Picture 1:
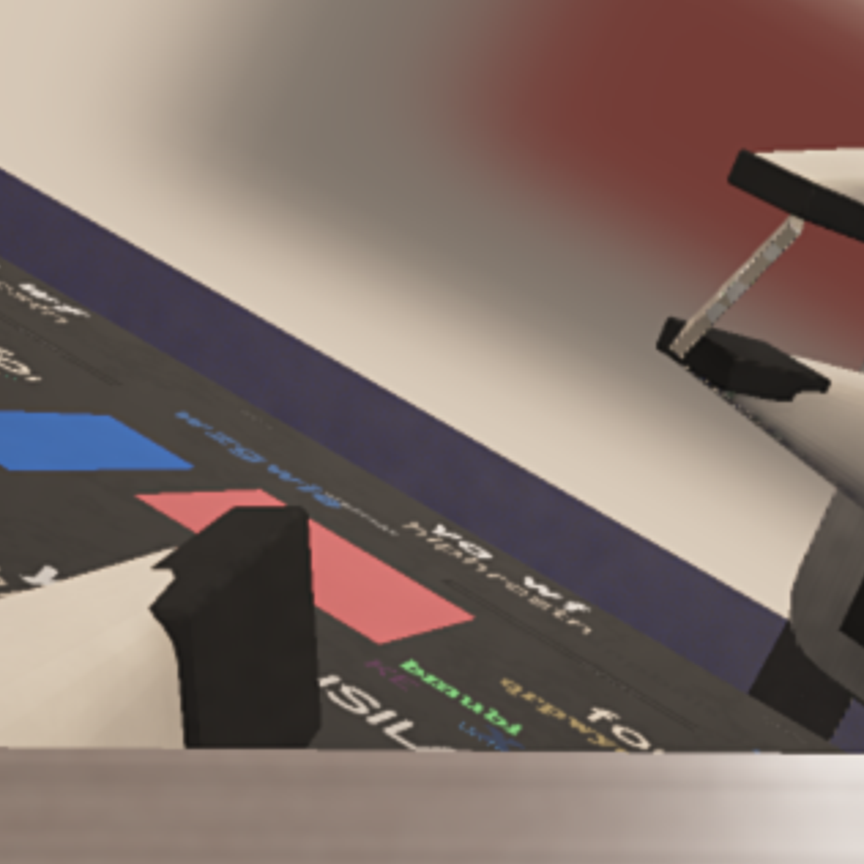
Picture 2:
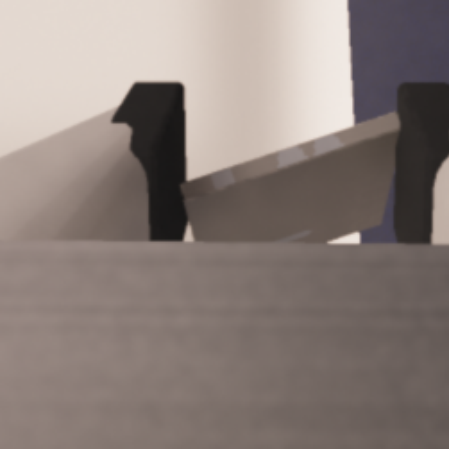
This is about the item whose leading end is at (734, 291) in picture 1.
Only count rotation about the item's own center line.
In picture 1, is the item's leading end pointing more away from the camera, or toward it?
Toward

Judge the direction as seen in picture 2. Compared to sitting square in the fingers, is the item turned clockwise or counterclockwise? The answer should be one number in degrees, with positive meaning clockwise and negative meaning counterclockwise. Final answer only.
-20
